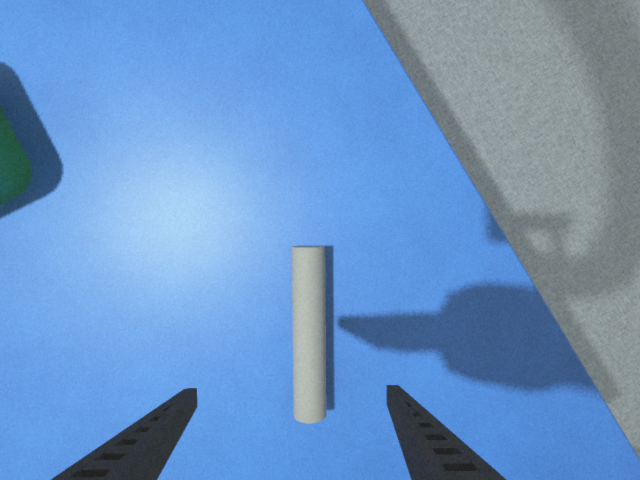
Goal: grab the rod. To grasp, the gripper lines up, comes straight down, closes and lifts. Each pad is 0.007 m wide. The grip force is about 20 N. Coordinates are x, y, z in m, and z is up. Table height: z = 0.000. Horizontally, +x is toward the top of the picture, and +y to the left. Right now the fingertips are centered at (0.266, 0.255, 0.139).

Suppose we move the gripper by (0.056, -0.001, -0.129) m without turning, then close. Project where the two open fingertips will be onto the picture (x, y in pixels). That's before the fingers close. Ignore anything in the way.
(255, 233) and (354, 231)

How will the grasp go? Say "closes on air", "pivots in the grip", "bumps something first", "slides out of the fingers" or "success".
closes on air
